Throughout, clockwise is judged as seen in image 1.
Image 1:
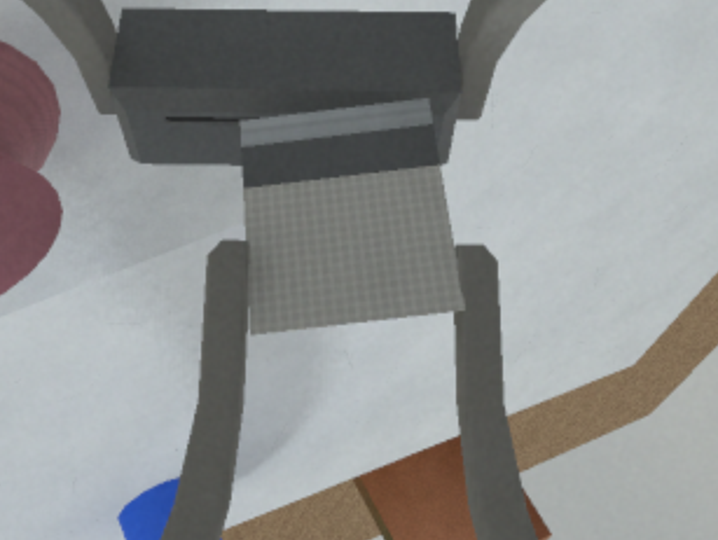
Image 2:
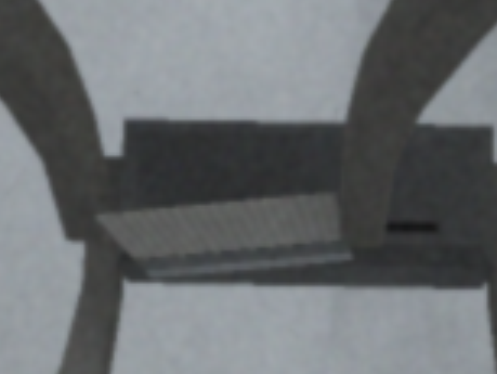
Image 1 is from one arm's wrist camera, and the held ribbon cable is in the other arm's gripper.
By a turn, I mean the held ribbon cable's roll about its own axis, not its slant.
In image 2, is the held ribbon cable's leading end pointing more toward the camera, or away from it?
Away
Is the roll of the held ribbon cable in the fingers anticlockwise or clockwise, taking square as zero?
Anticlockwise
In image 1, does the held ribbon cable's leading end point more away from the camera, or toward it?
Away
